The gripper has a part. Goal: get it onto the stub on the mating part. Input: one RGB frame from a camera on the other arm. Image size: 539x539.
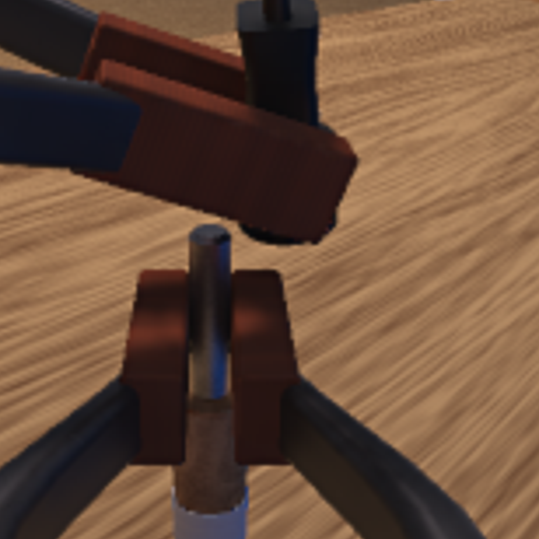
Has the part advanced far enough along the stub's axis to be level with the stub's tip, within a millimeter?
Yes
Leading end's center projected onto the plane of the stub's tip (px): [288, 227]
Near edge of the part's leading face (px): [290, 247]
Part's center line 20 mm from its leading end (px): [282, 100]
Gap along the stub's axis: 0.9 mm
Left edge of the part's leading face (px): [238, 224]
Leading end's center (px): [288, 221]
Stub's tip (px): [209, 230]
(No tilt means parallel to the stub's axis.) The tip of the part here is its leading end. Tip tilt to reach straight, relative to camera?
4° toward the camera.
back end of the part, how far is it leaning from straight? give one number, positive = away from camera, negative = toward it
-4°
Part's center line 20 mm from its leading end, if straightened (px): [292, 97]
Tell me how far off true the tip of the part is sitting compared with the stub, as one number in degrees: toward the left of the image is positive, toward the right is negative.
-4°
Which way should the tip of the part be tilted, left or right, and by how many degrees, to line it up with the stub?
Left, 4 degrees
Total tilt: 6 deg
